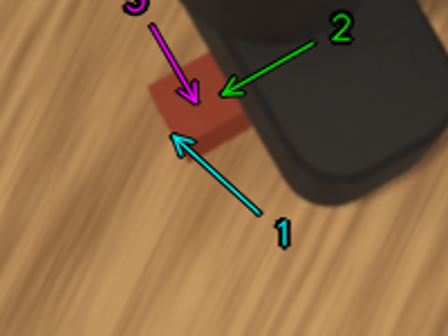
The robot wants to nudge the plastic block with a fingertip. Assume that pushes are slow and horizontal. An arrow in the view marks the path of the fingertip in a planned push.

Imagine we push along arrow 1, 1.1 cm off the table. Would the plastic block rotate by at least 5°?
Yes
